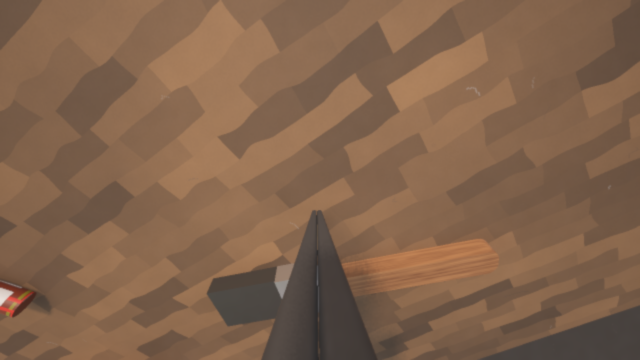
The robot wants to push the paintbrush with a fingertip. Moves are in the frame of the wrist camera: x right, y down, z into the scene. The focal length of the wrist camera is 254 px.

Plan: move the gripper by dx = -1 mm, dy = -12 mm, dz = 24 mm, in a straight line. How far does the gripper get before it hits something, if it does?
About 9 mm

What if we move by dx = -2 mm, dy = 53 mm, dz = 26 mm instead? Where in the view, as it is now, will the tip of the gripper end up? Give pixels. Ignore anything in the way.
[314, 293]
